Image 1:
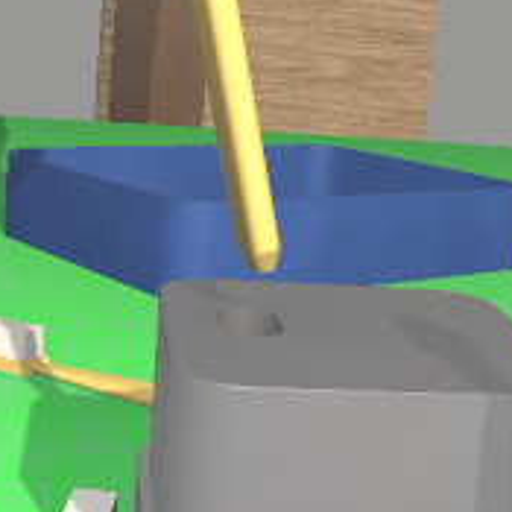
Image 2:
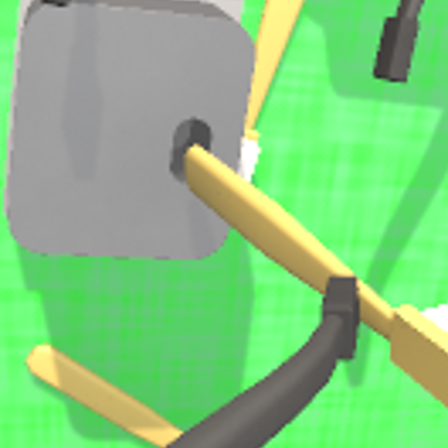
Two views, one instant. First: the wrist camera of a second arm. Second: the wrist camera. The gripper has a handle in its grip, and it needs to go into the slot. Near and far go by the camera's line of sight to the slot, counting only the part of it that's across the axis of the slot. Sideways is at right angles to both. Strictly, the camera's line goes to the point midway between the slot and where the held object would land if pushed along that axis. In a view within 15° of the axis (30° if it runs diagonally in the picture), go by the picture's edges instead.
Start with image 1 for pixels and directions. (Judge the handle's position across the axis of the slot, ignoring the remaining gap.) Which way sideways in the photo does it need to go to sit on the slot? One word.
left
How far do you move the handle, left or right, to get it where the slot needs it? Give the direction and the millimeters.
1.4 mm left
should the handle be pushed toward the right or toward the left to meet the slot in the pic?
toward the left
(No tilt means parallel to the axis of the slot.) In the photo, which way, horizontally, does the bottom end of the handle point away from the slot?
Right
